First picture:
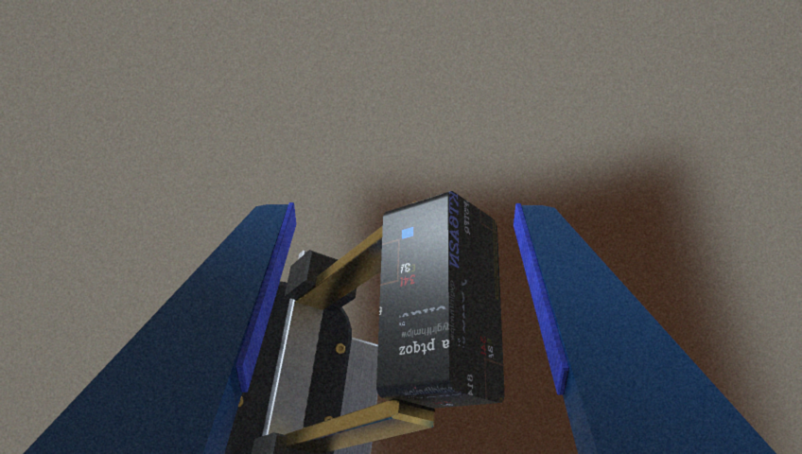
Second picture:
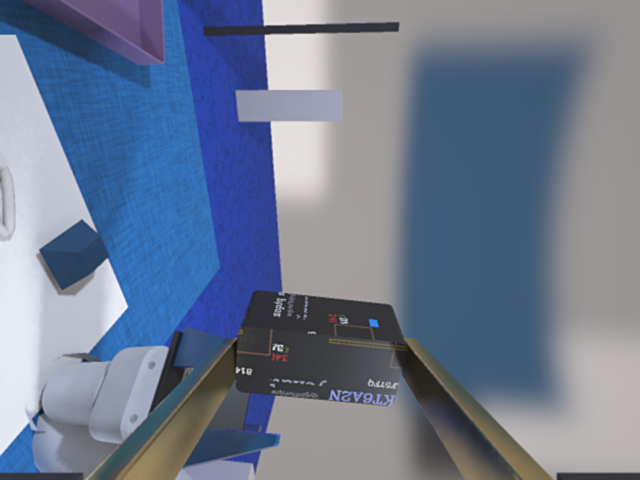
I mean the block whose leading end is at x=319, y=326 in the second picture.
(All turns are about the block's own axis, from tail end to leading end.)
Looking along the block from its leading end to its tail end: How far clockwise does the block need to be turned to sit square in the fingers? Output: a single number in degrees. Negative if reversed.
+7
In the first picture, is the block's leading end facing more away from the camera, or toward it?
toward
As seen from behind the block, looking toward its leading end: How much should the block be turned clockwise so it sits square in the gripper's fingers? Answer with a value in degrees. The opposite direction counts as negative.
-7
